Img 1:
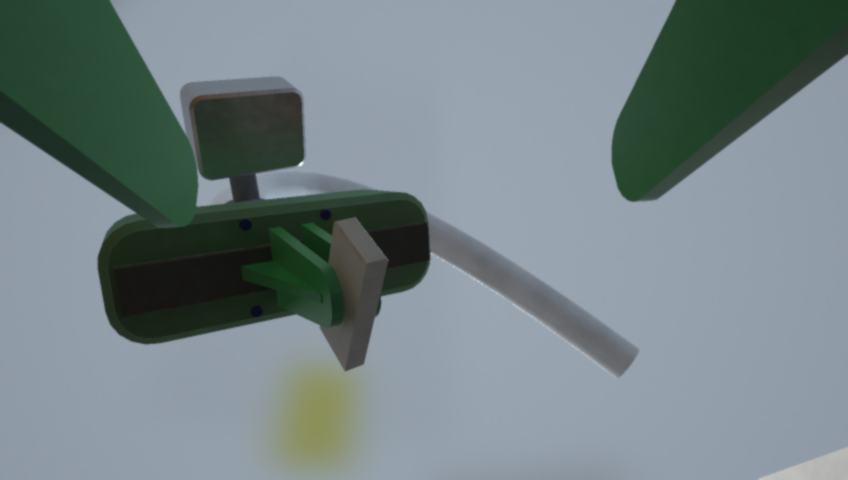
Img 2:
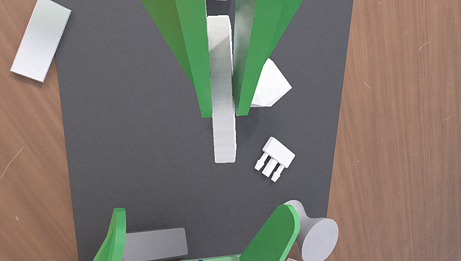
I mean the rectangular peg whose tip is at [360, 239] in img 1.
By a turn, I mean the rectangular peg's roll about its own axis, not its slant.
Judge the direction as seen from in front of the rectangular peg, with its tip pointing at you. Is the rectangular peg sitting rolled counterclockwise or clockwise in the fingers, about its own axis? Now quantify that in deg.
6° counterclockwise
